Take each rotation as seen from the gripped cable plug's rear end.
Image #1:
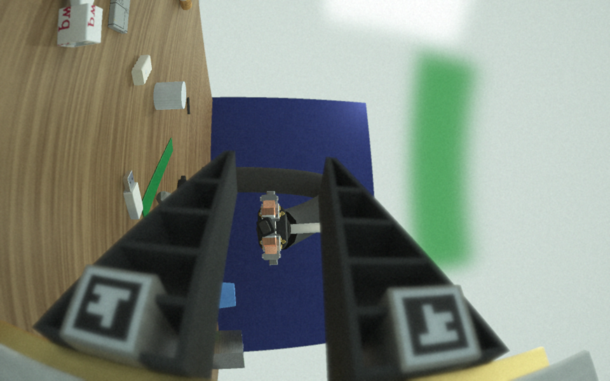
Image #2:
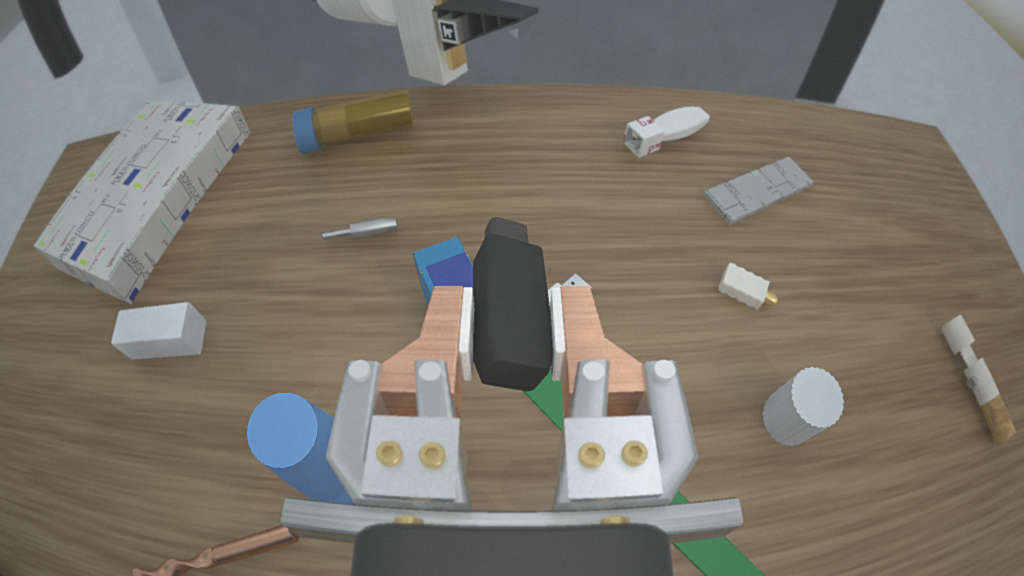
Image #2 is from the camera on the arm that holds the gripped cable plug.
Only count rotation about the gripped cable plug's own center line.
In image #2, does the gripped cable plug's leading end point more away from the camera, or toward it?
away

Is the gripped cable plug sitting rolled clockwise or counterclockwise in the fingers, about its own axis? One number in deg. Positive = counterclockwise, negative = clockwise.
-23

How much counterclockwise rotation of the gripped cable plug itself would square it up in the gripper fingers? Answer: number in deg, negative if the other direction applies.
23
